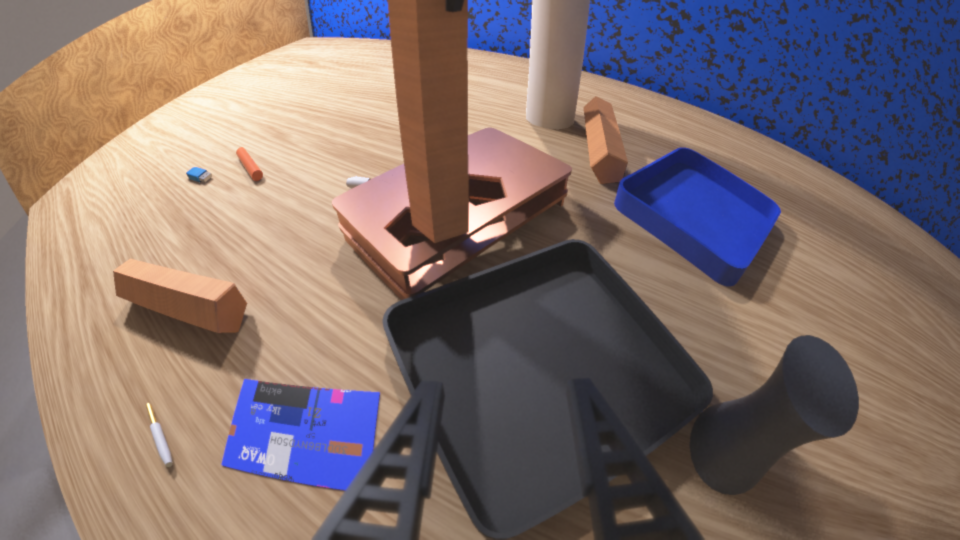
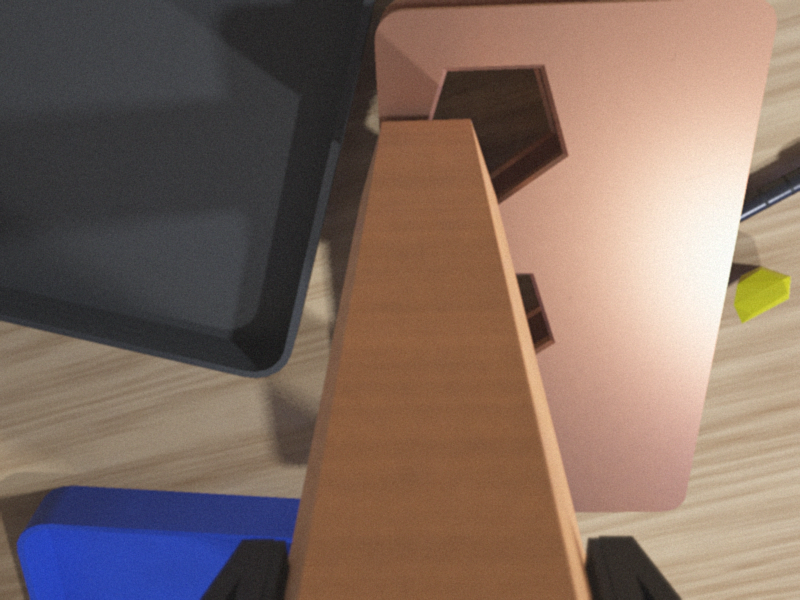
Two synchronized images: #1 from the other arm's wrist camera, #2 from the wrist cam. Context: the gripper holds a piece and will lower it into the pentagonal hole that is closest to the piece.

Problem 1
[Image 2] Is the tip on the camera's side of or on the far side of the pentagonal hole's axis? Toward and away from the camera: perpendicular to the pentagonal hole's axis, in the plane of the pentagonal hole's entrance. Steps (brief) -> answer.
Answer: Image 2: tip at (427, 177), pentagonal hole at (492, 133)
Image 1: tip at (442, 223), pentagonal hole at (415, 224)
Let g be the gap along the axis, d the offset away from image 2's camera, and s the offset to the right in image 2
s ≈ -17.0 mm
In image 2 it looks 4.8 mm out along the axis: 0.29 g + 0.95 d + 0.15 s = 4.8
In image 1 it looks -1.7 mm out along the axis: 0.76 g + 0.41 d + 0.5 s = -1.7
Solving: g = 5.7 mm, d = 6.0 mm
Answer: far side
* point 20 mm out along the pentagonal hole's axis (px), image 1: (412, 198)
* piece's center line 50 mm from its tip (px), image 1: (437, 146)
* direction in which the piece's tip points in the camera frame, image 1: [-0.02, 0.68, 0.73]
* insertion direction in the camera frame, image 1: [-0.02, 0.68, 0.73]
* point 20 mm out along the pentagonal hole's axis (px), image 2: (500, 159)
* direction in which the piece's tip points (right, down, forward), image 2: [0.03, -0.48, 0.88]
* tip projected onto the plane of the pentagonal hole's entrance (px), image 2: (427, 169)
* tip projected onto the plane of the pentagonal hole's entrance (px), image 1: (443, 231)
